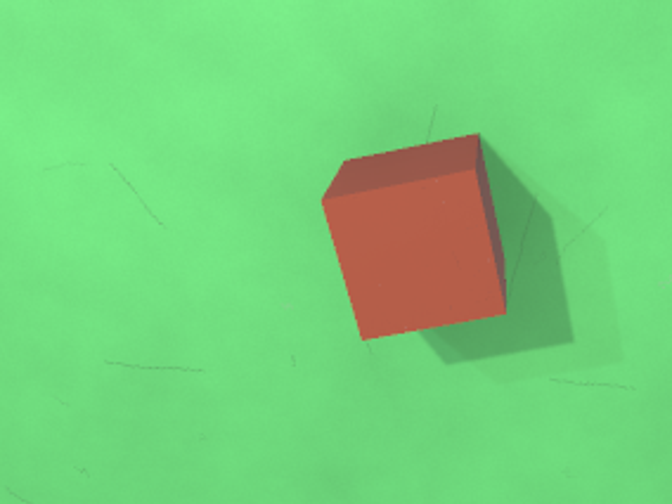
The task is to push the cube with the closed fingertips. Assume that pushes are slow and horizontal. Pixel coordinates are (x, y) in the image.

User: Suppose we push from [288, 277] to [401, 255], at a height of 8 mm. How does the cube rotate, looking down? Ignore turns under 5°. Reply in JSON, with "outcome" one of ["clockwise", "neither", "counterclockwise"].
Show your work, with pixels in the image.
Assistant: In the image, it goes mostly right.
The center of mass is at [421, 234]. Projected to the push's height, it's at [424, 221].
The push's line passes below the center of mass.
Pushing right, below the center of mass, turns it counterclockwise.
Answer: {"outcome": "counterclockwise"}
